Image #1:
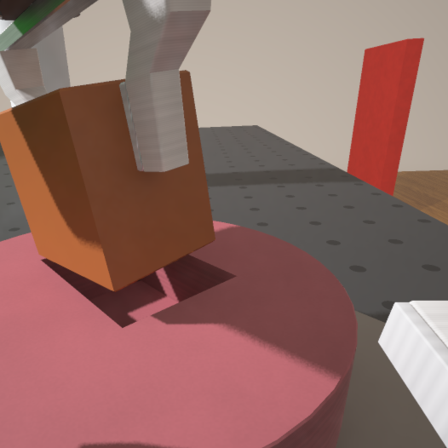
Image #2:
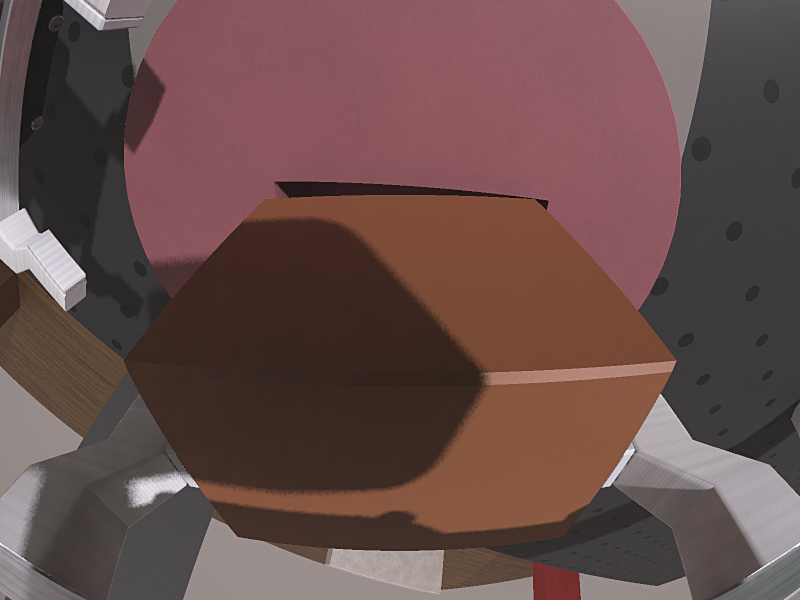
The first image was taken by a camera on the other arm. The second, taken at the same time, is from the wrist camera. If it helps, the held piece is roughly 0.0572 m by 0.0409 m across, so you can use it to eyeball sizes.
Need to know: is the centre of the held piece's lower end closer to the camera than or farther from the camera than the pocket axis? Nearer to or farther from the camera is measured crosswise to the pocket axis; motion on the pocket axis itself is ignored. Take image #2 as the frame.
Closer
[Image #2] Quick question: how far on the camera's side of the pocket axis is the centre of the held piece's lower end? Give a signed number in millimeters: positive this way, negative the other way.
4.0
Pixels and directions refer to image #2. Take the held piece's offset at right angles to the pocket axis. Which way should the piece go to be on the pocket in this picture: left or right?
right
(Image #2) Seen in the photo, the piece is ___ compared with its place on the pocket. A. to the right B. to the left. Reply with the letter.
B
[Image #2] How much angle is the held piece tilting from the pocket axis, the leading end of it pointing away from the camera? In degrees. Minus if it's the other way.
6
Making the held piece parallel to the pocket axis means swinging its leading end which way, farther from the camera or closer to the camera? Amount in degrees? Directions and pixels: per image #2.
Closer, 6°
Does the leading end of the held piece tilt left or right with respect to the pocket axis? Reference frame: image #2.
Left
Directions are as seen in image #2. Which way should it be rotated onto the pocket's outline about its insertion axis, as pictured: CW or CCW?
CW
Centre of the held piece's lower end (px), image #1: (120, 249)
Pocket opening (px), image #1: (131, 267)
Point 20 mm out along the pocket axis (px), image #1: (127, 217)
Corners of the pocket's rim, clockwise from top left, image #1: (40, 259), (136, 231), (237, 276), (122, 328)
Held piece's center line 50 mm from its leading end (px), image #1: (83, 105)
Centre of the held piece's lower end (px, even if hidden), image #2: (400, 280)
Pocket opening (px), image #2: (404, 274)
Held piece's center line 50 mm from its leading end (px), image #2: (400, 475)
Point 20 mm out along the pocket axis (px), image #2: (394, 326)
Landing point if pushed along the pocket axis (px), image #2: (404, 260)
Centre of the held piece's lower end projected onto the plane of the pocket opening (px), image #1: (122, 270)
